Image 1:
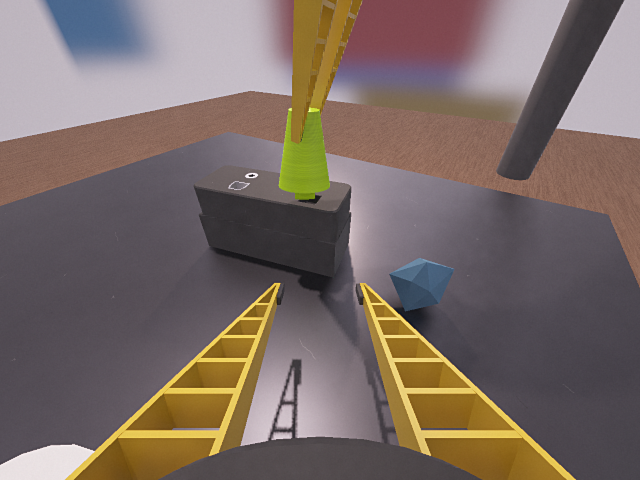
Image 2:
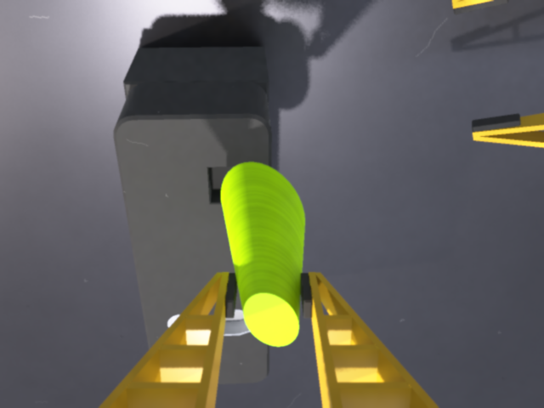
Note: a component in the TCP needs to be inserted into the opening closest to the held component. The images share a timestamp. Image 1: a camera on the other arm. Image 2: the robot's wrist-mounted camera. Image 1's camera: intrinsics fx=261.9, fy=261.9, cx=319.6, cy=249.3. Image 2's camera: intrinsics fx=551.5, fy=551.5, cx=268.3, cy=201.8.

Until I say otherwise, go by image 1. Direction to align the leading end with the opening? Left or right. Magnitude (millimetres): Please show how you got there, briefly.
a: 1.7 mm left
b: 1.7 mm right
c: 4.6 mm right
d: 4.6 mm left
Leading end at [304, 194], opening at [309, 198]
Gap along the axis ≈ 9.8 mm
Pushed straight in, it lands at [305, 205]
Its miss has a component of 5.2 px left
Scale that way ≈ 1.14 px/mm
Offset = 5.2 / 1.14 = 4.6 mm
Final answer: c
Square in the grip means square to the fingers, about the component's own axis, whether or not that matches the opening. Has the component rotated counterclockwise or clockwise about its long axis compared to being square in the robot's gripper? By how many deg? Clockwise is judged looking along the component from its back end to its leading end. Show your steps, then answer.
Across its leading end, its midline runs from [295, 194] to [313, 194]
Square in the fingers, that would run from [296, 193] to [313, 196]
So it's rolled about 24° counterclockwise
Final answer: 24° counterclockwise
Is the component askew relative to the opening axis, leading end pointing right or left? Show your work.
Leading end at [304, 194]
50 mm back along its center line: [304, 131]
If it were straight, that would be at [302, 131]
The difference has a component of 2.1 px right
At about 1.4 px/mm, that's 2.1 / 1.4 = 1.5 mm
Its back end leans asin(1.5 / 50) = 2° that way, so its leading end points left
Final answer: left
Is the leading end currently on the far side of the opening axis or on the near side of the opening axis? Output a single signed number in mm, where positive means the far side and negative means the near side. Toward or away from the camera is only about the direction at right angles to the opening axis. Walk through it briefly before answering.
Image 1: leading end at [304, 194], opening at [309, 198]
Image 2: leading end at [263, 198], opening at [230, 185]
Let g be the gap along the axis, d the offset away from image 1's camera, and s the offset to the right in image 1
s ≈ -4.6 mm
In image 1 it looks 3.1 mm out along the axis: 0.88 g + 0.48 d + 0.01 s = 3.1
In image 2 it looks 12.2 mm across the axis (right is positive): -0.91 d - 0.42 s = 12.2
Solving: g = 9.7 mm, d = -11.3 mm
Final answer: -11.3
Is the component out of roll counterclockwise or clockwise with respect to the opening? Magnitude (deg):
24° counterclockwise
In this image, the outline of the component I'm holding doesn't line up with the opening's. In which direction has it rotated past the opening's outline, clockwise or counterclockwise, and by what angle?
Counterclockwise, 24°.
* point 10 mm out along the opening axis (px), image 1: [309, 188]
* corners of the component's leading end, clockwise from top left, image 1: [295, 190], [313, 190], [314, 199], [295, 199]
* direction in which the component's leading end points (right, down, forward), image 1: [-0.03, 0.77, 0.64]
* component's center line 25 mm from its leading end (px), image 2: [265, 237]
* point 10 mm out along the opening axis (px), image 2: [230, 199]
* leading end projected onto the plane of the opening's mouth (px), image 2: [261, 184]
